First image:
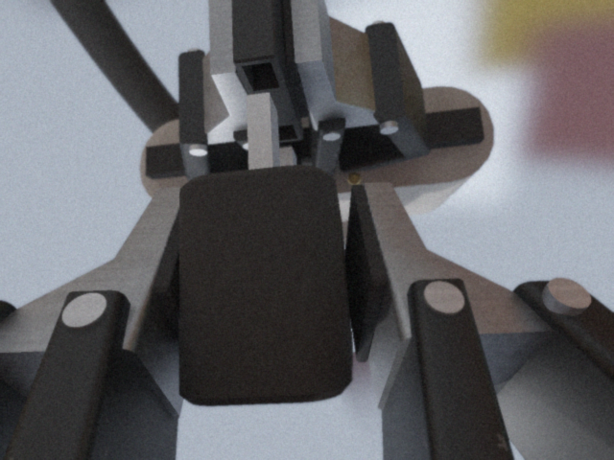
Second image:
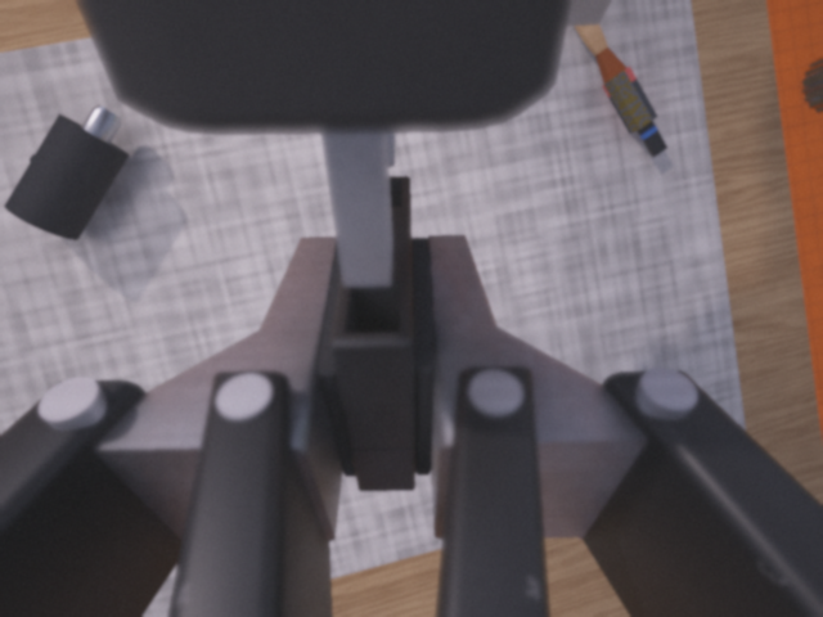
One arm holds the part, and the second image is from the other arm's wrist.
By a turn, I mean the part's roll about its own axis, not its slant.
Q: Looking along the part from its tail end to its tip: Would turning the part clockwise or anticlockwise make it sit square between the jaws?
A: Clockwise
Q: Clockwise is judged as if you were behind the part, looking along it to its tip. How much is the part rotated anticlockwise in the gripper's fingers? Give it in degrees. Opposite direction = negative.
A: 9
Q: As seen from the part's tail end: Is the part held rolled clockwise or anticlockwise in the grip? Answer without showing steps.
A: Anticlockwise
